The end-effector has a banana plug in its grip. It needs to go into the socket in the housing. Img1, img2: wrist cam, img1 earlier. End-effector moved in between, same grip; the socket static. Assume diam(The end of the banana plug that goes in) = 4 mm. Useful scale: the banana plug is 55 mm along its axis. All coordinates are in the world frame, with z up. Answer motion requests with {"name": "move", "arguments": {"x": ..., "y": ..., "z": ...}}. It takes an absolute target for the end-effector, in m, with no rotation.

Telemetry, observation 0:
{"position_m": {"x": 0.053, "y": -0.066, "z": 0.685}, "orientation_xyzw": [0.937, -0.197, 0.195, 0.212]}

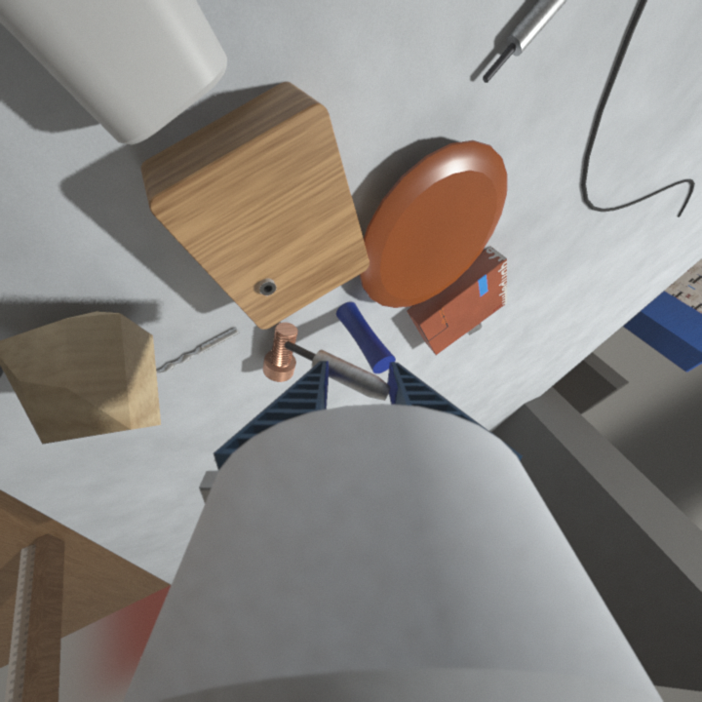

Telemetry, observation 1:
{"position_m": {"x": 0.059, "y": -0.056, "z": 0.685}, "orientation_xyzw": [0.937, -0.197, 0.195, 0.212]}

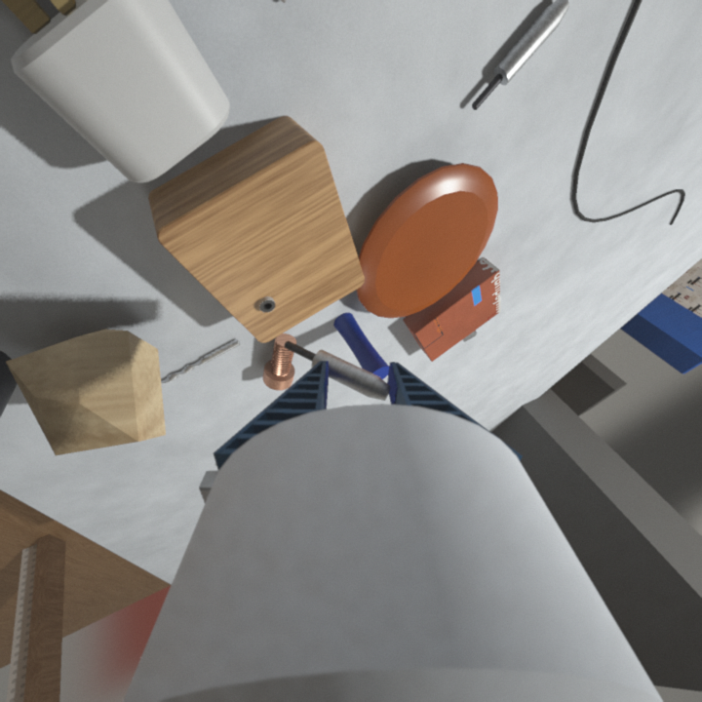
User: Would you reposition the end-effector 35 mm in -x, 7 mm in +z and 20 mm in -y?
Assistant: {"name": "move", "arguments": {"x": 0.024, "y": -0.076, "z": 0.692}}
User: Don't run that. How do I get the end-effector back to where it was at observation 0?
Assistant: {"name": "move", "arguments": {"x": 0.053, "y": -0.066, "z": 0.685}}
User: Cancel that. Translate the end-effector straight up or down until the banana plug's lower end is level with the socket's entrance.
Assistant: {"name": "move", "arguments": {"x": 0.059, "y": -0.056, "z": 0.656}}
